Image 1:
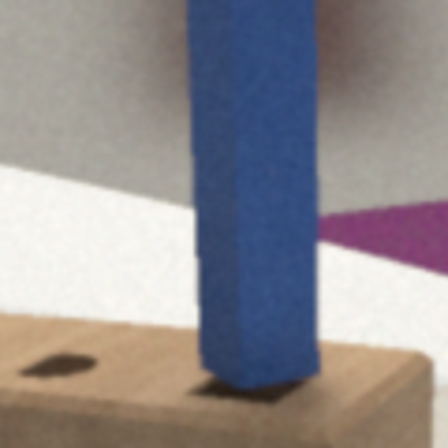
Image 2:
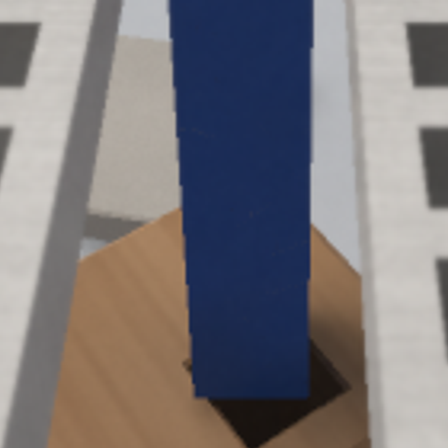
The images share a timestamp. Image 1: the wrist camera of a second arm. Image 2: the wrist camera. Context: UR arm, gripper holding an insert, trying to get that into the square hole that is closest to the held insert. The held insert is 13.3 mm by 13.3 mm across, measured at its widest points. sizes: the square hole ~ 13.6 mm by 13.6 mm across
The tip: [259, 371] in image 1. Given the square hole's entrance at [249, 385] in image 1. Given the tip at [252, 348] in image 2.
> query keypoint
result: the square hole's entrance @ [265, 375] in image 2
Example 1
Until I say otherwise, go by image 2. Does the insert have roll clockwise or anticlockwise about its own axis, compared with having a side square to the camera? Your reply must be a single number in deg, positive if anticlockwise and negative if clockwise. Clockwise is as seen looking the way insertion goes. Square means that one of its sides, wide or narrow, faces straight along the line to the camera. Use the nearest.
-3
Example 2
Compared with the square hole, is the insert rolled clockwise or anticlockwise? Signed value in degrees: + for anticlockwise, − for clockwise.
-36
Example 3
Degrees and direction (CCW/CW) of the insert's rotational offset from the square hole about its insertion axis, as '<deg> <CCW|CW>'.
36 CW
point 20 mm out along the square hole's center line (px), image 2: [264, 263]
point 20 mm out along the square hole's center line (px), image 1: [245, 254]
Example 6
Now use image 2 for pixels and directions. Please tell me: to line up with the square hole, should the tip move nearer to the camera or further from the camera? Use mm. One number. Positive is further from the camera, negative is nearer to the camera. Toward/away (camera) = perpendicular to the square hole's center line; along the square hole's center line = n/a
-3
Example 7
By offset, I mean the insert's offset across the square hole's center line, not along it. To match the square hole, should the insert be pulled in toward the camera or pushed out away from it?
Pulled in
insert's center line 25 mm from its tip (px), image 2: [248, 205]
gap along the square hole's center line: 1 mm
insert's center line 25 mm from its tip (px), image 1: [255, 207]
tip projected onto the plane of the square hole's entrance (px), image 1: [259, 379]
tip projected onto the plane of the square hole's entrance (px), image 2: [252, 355]
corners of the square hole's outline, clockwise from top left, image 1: [187, 393], [227, 369], [308, 377], [271, 403]
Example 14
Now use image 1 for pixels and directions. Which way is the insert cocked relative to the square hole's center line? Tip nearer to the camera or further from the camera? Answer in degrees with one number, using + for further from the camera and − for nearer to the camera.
0
